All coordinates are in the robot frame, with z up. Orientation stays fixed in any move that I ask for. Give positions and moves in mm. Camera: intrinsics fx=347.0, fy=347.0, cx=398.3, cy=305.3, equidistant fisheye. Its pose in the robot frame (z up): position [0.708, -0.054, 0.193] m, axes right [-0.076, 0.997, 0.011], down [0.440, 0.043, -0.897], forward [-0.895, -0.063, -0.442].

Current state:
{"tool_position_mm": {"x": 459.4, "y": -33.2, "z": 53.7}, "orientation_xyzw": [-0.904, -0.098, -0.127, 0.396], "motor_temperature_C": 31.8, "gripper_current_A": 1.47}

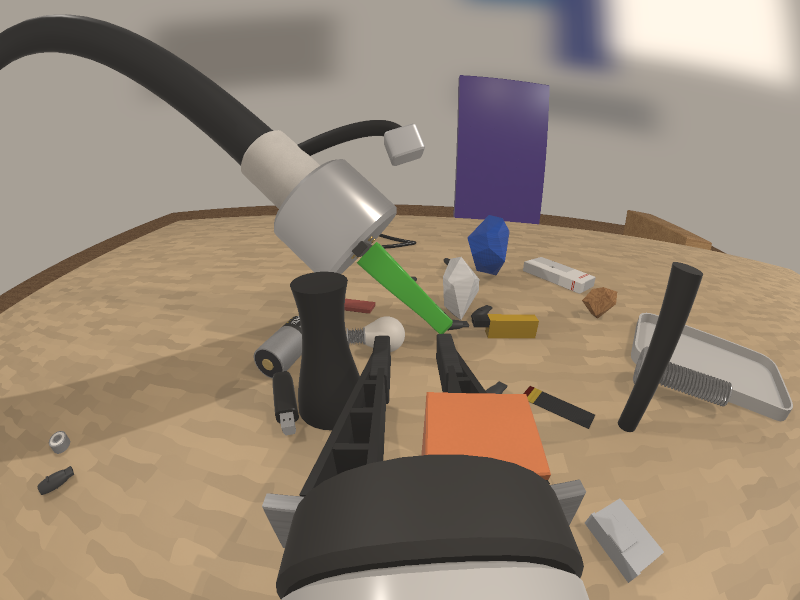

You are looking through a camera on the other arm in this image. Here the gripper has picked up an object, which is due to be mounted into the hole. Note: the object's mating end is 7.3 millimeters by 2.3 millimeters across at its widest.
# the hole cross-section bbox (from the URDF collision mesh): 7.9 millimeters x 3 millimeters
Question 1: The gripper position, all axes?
{"x": 459.4, "y": -33.2, "z": 53.7}
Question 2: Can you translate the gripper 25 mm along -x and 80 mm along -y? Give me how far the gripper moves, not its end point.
{"x": -25.0, "y": -80.0, "z": 0.0}
